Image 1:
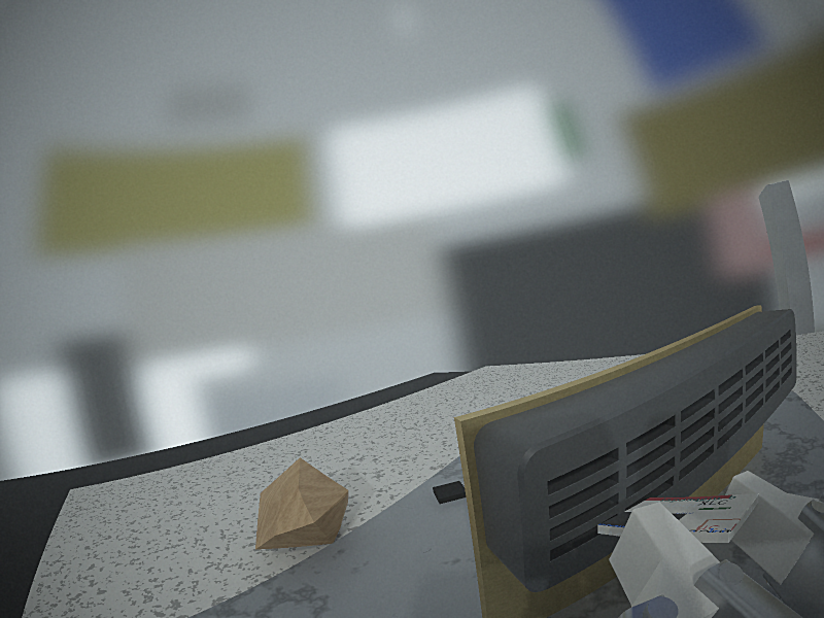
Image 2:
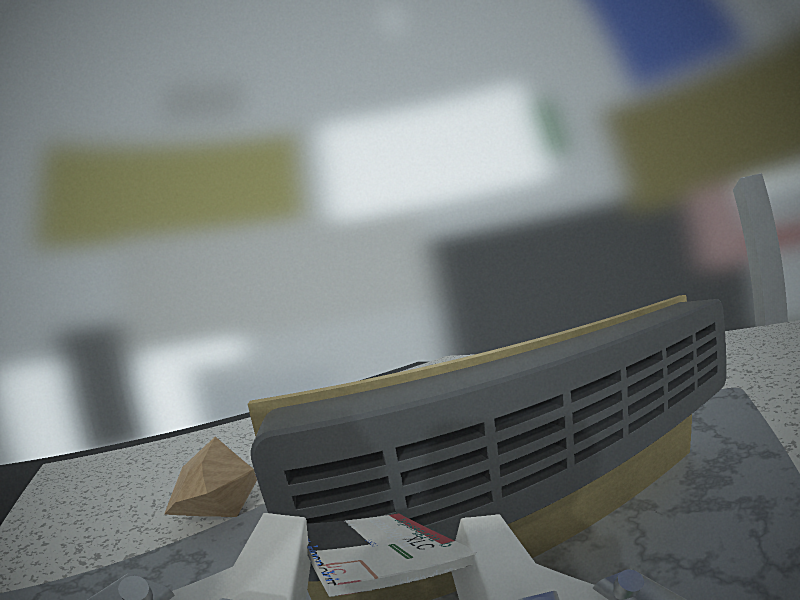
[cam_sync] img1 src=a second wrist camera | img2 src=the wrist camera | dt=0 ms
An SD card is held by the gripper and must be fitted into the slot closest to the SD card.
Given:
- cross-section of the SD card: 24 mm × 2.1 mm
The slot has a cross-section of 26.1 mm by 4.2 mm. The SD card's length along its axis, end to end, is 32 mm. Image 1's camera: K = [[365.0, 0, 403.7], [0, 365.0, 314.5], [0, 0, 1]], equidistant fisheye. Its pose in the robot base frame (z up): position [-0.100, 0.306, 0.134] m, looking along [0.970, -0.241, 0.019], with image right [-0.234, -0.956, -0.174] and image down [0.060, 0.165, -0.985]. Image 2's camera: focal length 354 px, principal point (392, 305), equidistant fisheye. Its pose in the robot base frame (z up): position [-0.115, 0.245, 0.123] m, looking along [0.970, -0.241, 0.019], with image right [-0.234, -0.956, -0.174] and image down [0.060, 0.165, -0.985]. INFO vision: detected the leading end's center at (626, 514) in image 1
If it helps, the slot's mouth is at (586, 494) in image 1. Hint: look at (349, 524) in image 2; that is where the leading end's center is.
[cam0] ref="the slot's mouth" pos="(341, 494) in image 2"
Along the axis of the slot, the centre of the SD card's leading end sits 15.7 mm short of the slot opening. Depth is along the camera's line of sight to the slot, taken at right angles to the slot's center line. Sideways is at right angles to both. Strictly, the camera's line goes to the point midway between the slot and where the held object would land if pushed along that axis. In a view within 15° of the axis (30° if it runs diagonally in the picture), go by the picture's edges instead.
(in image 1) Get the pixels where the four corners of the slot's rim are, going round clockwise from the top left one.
(549, 506), (619, 470), (619, 482), (549, 519)
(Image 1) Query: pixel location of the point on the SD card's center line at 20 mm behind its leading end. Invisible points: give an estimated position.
(697, 516)
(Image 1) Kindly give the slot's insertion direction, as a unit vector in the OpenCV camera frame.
[-0.23, 0.06, 0.97]
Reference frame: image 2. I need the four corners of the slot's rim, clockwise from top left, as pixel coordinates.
(291, 496), (387, 476), (390, 489), (295, 509)
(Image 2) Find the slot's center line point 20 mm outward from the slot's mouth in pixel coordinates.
(351, 533)
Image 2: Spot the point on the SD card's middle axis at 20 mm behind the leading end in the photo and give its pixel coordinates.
(381, 552)
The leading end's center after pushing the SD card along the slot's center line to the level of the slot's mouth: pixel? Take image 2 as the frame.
(341, 494)
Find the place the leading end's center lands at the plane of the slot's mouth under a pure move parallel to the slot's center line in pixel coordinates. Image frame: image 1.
(586, 494)
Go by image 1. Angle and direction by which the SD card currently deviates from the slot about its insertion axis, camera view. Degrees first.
12° clockwise
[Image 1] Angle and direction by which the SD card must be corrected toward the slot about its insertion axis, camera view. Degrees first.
12° counterclockwise
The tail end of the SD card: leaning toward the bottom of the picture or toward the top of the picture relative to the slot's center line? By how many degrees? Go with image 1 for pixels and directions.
18° up
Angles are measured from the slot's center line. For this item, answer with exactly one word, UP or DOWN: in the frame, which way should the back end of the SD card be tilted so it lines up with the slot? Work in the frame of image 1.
DOWN
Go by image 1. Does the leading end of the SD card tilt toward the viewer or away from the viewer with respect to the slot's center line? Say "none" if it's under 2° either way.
none
